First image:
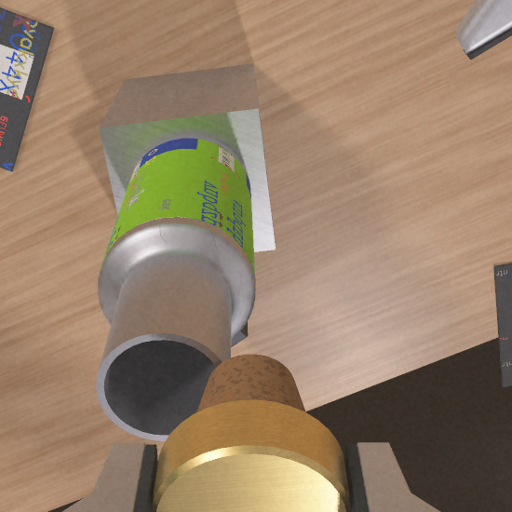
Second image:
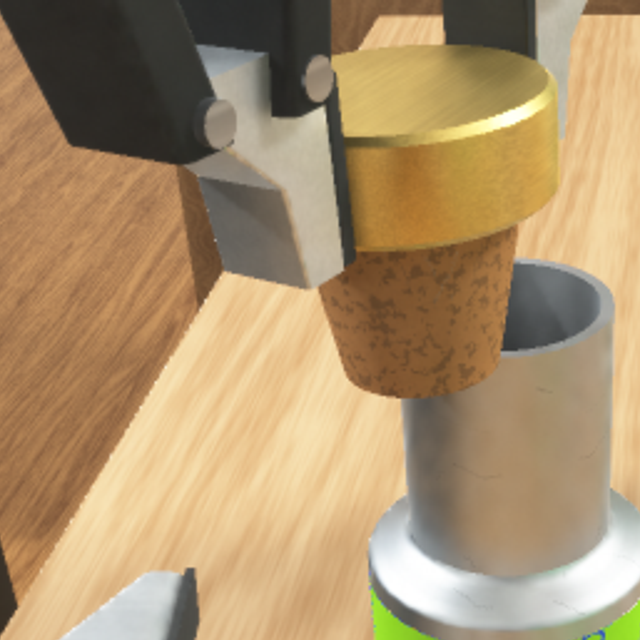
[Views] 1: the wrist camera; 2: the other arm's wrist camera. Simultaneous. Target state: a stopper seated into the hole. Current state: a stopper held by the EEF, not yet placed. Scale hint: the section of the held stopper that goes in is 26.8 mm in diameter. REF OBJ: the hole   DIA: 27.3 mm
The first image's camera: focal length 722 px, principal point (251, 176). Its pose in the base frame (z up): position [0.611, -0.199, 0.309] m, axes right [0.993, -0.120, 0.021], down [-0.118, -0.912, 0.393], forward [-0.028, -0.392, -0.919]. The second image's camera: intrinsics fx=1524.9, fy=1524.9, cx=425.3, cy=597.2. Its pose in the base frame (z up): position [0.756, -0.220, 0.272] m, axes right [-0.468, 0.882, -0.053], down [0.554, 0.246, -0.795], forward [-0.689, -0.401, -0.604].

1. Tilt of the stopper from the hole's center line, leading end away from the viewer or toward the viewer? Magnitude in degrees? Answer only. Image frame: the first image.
2° toward

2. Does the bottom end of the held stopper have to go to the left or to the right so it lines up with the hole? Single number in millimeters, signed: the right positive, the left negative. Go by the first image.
-20

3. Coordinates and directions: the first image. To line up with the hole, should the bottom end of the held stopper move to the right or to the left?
Left

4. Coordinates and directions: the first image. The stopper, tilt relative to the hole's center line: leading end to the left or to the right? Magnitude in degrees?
1° right

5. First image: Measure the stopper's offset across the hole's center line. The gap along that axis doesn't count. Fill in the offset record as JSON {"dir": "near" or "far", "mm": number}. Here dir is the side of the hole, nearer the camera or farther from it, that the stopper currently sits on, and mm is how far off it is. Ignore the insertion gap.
{"dir": "near", "mm": 1}
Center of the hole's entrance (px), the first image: (163, 389)
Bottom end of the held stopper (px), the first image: (251, 389)
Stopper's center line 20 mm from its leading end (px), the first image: (251, 457)
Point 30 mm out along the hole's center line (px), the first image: (149, 493)
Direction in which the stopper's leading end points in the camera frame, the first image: [0.00, -0.43, 0.90]
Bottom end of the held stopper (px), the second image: (421, 361)
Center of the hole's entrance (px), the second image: (503, 305)
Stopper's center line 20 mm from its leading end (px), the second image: (409, 215)
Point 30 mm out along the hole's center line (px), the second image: (498, 91)
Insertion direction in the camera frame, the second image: [0.05, 0.80, 0.60]
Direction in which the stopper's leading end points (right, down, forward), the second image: [0.08, 0.82, 0.57]
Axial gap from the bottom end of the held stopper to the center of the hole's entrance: 1 mm
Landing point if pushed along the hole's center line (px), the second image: (422, 366)
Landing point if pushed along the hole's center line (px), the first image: (251, 387)
